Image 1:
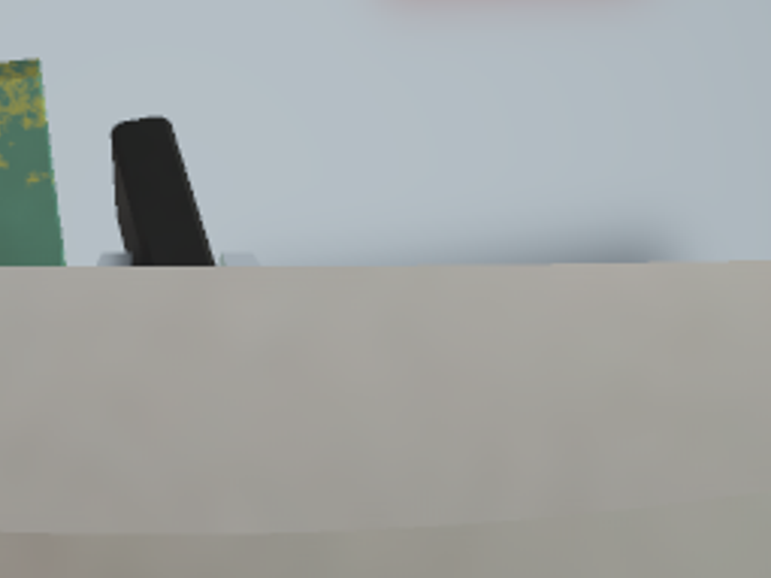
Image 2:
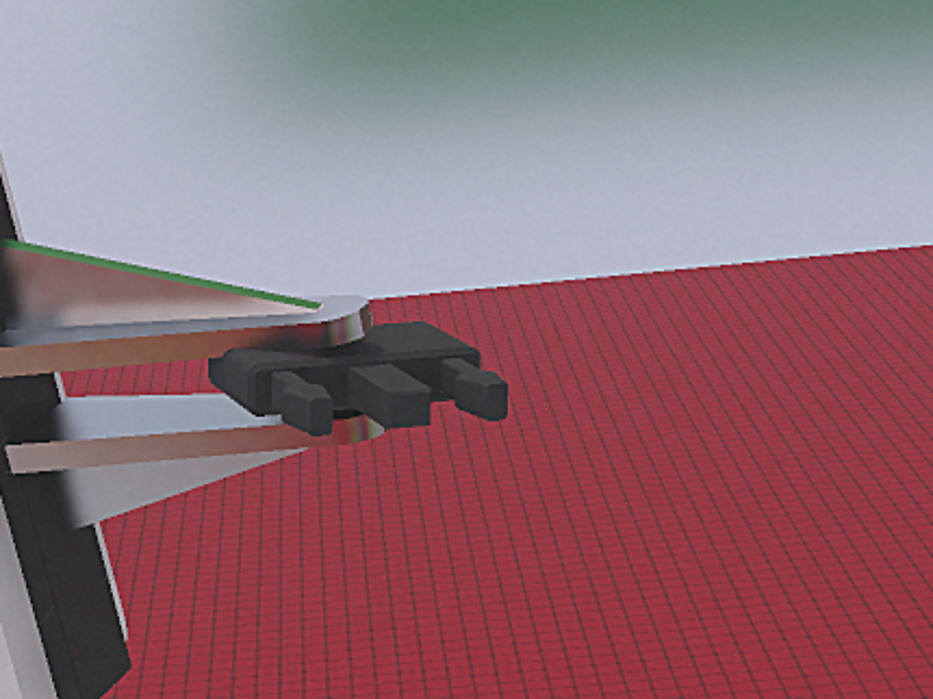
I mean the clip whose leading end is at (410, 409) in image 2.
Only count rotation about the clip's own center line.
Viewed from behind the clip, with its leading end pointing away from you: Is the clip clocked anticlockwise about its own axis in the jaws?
yes

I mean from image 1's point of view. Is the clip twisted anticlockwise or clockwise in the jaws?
anticlockwise

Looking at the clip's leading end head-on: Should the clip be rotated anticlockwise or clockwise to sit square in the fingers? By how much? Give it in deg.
anticlockwise, 13.4 deg

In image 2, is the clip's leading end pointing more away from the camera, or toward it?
toward
